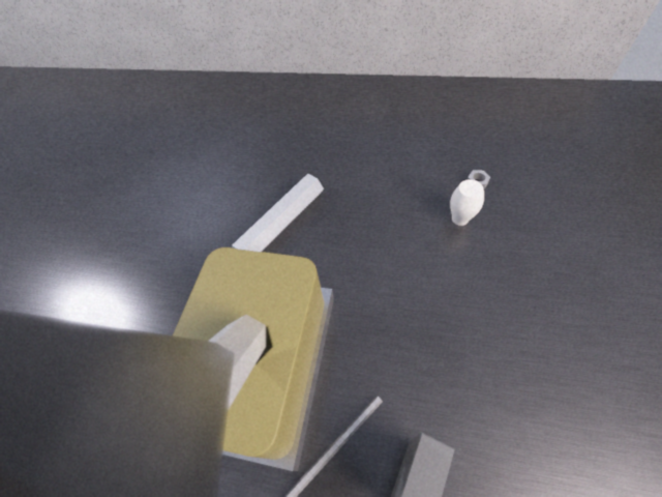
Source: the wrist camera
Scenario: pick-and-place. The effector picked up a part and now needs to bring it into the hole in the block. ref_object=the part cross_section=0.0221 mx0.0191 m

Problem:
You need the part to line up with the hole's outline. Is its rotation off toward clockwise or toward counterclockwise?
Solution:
It's off toward clockwise.
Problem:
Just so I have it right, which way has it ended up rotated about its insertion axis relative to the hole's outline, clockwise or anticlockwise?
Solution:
Clockwise
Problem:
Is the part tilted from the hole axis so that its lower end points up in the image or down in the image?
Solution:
Up
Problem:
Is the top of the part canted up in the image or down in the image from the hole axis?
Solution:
Down
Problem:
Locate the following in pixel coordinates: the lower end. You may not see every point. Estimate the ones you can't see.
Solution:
(246,336)
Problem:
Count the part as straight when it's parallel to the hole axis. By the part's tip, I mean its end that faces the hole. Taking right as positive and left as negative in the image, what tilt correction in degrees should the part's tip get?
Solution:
4.9°
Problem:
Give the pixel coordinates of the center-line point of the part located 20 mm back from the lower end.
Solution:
(236,347)
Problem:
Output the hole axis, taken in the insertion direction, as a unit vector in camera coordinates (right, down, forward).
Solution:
[0.08, 0.53, 0.84]
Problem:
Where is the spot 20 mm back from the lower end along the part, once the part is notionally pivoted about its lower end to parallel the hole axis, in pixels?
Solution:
(234,322)
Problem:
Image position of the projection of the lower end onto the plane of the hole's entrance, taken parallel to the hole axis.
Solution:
(252,343)
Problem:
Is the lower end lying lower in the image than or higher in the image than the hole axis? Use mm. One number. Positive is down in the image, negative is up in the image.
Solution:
0
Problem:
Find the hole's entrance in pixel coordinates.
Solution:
(251,342)
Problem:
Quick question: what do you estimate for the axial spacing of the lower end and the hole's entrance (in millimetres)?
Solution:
12 mm
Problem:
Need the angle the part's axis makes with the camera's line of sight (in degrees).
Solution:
18.8°
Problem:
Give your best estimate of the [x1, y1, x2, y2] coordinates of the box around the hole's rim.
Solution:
[231, 323, 271, 363]
